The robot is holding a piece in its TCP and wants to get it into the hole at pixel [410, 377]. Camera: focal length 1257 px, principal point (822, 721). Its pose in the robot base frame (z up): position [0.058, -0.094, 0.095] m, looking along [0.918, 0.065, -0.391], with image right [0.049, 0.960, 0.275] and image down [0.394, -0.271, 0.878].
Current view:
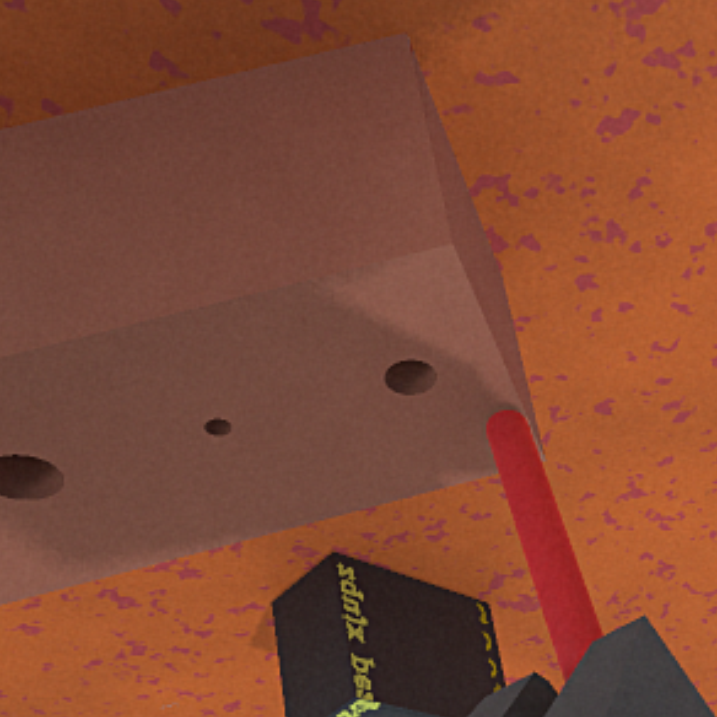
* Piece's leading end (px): (507, 428)
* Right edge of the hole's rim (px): (436, 374)
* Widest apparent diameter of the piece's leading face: 43 px
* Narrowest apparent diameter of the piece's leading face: 36 px
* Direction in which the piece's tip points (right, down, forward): [-0.34, -0.70, 0.63]
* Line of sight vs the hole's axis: 48°
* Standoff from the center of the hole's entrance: 2 mm
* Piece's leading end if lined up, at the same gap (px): (414, 395)
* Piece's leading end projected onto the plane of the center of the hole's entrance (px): (503, 412)
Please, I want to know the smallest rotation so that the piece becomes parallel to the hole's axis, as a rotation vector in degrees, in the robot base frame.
[6, 17, 0]
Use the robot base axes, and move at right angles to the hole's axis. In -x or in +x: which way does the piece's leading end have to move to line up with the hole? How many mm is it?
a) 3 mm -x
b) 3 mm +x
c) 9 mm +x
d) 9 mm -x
d
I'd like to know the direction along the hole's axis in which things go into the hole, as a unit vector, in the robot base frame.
[0.00, 0.00, -1.00]
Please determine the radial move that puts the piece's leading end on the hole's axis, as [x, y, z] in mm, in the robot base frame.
[-8.8, -7.4, 0.0]
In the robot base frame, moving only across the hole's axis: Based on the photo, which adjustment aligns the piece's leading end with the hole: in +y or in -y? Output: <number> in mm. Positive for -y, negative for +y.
7
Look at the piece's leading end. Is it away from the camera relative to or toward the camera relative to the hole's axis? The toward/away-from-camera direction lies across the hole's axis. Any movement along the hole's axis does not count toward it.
Away
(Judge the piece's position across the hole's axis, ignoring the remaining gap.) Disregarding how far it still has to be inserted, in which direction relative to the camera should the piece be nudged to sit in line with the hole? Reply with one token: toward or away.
toward
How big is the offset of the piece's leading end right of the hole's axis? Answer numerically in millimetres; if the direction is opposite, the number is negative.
9
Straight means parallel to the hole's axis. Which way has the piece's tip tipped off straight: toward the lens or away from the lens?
Away from the lens, by 17°.
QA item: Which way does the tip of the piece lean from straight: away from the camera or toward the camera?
The tip leans 17° away from the camera.
